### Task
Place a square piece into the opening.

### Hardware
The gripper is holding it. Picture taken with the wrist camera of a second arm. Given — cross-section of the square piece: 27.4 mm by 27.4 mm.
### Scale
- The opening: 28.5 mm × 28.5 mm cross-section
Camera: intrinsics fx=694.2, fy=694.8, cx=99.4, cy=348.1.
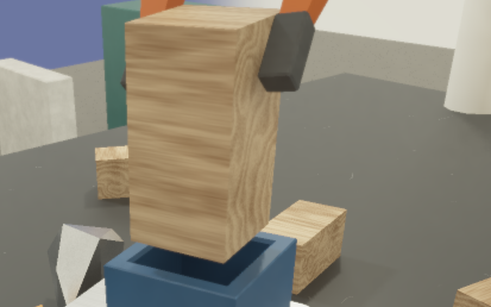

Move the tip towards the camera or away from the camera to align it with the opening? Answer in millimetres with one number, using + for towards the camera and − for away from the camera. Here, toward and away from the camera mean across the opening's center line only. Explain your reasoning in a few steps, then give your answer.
Tip at (200, 232), opening at (202, 250)
Gap along the axis ≈ 6.1 mm
Pushed straight in, it lands at (200, 252)
Its miss has a component of 1.8 px towards the camera
Scale that way ≈ 1.58 px/mm
Offset = 1.8 / 1.58 = 1.1 mm
So: -1.1
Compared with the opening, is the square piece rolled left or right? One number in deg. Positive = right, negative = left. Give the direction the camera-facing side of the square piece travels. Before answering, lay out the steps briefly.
Across its tip, its midline runs from (157, 222) to (247, 242)
Matched to the opening, that would run from (157, 222) to (247, 242)
So it's rolled about 0°
So: 0
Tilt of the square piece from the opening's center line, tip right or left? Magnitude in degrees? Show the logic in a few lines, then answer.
Tip at (200, 232)
50 mm back along its center line: (207, 32)
If it were straight, that would be at (204, 31)
The difference has a component of 2.9 px right
At about 4.37 px/mm, that's 2.9 / 4.37 = 0.7 mm
Its tail end leans asin(0.7 / 50) = 1° that way, so its tip points left
So: Left, 1°
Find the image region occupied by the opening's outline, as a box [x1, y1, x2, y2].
[131, 223, 271, 283]
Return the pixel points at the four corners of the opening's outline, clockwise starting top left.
(131, 260), (182, 223), (271, 241), (225, 283)
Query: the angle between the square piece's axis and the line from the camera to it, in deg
66°
